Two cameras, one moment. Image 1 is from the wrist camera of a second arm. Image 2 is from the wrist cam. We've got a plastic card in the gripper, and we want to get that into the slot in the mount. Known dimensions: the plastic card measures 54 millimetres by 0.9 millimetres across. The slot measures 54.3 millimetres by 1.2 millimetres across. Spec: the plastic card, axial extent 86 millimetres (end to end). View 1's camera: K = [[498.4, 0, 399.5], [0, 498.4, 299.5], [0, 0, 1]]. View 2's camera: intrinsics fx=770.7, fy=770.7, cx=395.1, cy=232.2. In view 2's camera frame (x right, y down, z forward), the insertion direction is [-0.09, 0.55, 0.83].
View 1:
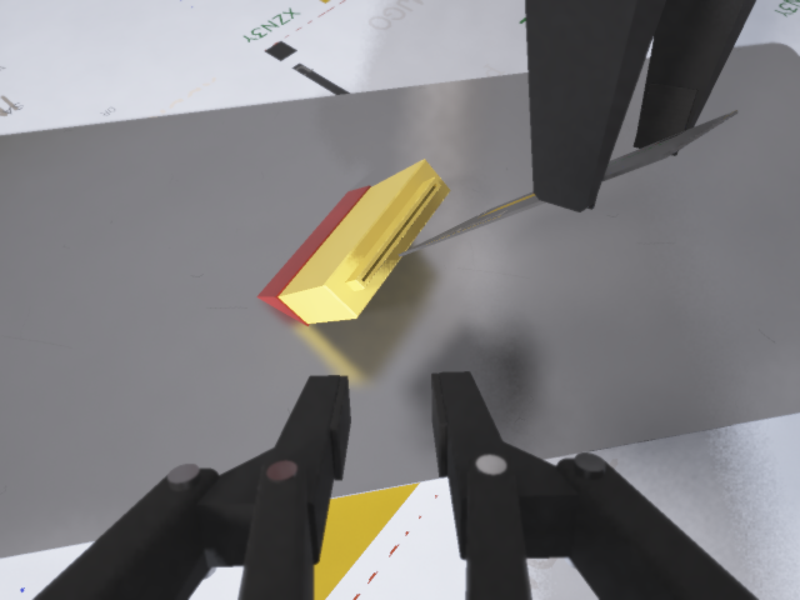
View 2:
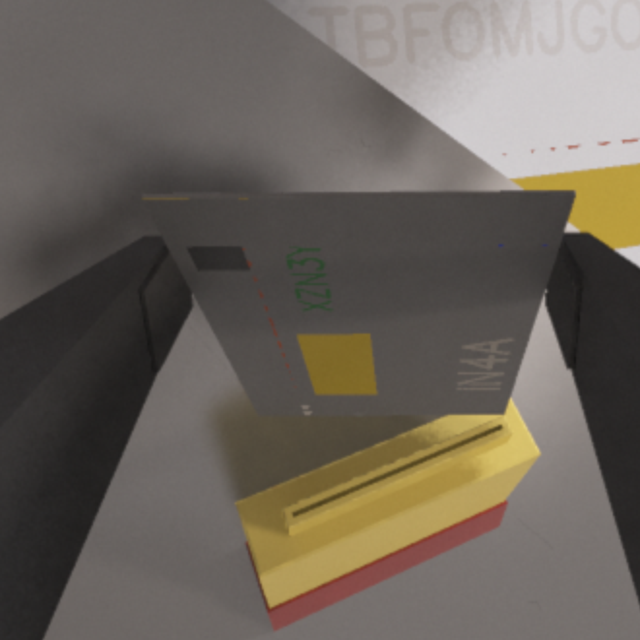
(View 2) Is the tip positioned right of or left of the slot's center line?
left
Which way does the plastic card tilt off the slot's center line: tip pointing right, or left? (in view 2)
right
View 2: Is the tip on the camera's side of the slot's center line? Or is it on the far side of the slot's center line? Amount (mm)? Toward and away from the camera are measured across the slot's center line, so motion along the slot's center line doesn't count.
far side, 4.8 mm
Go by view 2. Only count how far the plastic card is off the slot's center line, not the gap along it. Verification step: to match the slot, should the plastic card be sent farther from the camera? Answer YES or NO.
NO
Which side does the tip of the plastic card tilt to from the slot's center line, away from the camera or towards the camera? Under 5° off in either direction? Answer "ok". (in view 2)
ok
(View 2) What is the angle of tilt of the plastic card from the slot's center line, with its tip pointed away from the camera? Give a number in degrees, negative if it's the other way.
3.6
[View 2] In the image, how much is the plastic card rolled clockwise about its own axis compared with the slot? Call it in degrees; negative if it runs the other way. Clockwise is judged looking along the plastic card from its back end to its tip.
24.0
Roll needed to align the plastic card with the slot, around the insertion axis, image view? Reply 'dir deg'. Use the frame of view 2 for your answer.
ccw 24.0
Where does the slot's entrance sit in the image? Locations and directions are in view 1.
(401, 229)
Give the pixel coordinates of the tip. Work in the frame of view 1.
(449, 230)
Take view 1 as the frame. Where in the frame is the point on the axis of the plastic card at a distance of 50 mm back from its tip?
(569, 183)
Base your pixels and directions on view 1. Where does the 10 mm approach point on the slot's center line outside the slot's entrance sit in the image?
(416, 224)
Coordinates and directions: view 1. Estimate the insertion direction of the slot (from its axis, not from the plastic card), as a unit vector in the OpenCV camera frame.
[-0.55, 0.08, 0.83]
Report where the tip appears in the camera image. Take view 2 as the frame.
(381, 413)
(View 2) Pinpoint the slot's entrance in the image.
(402, 468)
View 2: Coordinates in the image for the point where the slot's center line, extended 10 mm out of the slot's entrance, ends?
(406, 455)
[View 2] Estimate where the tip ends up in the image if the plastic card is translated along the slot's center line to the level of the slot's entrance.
(376, 440)
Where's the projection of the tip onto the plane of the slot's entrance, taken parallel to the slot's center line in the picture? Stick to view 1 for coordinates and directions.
(419, 239)
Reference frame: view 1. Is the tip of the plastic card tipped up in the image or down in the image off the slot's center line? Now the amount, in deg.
down, 2.7°
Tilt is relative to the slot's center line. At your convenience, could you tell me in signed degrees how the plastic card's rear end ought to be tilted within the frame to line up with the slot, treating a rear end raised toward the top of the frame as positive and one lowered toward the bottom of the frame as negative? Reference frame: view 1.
-2.7°
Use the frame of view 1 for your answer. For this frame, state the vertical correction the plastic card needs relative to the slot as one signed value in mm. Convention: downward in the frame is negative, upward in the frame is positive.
+5.9 mm
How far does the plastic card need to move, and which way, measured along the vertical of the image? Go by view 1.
5.9 mm toward the top
